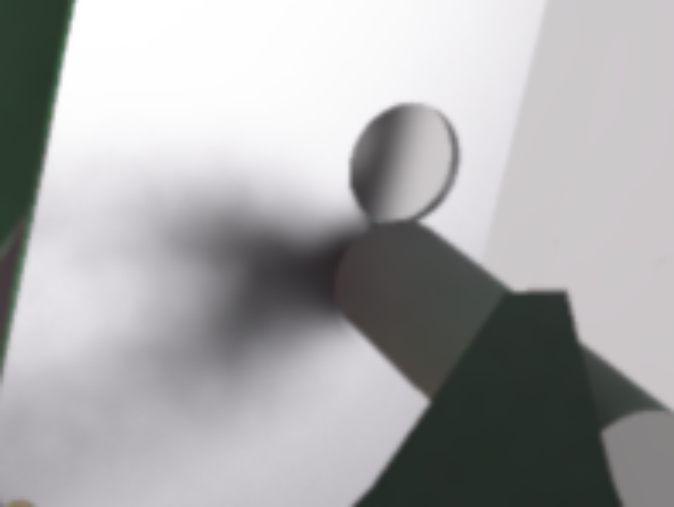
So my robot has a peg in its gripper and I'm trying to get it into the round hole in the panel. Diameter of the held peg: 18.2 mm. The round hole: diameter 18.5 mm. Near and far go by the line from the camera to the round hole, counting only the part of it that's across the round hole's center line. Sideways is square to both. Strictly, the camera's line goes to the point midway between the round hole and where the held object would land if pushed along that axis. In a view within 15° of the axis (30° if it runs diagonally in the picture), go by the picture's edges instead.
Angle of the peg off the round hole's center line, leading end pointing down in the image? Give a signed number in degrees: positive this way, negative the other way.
-5

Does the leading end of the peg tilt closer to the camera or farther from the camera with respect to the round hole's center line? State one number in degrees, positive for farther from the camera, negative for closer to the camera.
+5

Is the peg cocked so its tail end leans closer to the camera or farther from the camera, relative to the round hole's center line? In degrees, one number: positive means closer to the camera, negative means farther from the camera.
+5
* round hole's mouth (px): (405, 164)
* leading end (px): (394, 279)
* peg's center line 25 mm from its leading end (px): (470, 344)
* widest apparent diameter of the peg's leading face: 127 px
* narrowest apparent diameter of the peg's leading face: 107 px
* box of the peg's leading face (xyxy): [335, 219, 451, 337]
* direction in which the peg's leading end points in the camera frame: [-0.52, -0.31, 0.79]
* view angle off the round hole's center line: 34°
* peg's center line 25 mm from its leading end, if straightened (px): (488, 335)
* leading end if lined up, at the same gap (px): (416, 170)
